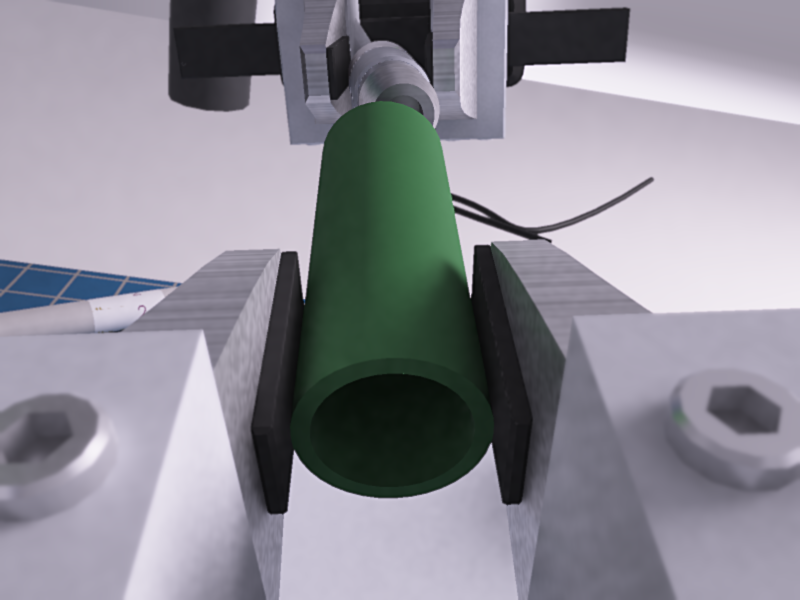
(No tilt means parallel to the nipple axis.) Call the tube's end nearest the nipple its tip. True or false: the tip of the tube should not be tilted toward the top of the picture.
True

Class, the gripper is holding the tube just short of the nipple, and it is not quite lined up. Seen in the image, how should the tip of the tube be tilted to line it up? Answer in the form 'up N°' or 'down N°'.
down 12°

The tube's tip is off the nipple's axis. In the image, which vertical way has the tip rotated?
Up

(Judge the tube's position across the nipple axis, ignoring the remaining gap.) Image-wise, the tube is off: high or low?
Low

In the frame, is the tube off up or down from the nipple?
down

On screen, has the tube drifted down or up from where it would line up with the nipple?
Down

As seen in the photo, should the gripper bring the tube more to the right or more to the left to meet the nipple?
It should bring it more to the right.

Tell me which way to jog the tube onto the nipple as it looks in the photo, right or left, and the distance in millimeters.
Right, 5.0 millimeters

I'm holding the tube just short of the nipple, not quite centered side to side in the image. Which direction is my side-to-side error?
Leftward.

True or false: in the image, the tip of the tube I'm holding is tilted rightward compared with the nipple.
True

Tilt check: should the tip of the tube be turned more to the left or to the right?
left
